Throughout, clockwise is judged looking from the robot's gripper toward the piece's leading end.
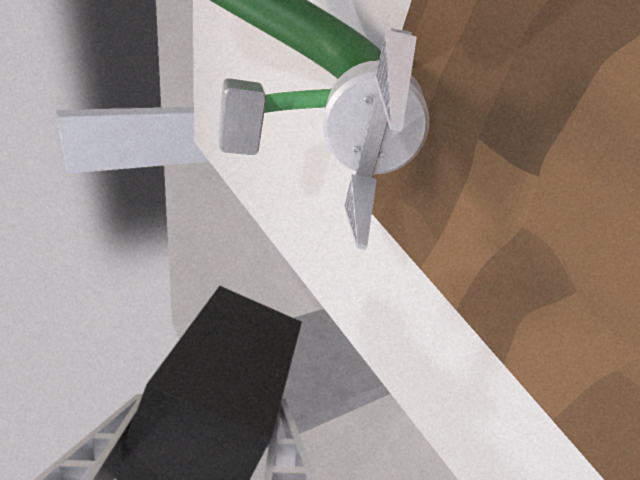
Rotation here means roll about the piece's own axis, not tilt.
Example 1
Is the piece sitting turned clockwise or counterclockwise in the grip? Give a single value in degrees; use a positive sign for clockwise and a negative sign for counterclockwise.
21
